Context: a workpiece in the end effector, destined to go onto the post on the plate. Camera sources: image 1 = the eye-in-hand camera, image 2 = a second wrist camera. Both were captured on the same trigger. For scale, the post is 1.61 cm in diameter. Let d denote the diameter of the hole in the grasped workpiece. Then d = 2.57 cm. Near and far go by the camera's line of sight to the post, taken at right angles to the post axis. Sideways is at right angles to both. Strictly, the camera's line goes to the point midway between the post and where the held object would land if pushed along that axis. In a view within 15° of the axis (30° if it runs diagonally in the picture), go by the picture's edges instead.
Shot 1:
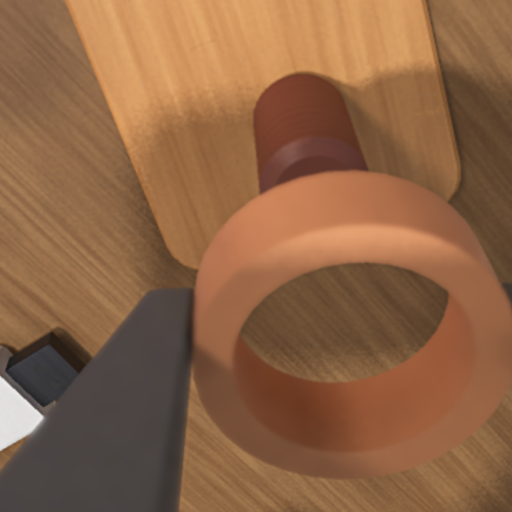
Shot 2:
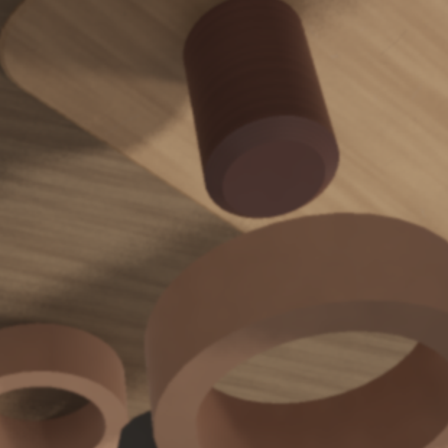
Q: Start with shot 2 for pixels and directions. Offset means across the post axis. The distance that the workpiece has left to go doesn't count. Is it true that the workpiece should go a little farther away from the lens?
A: Yes
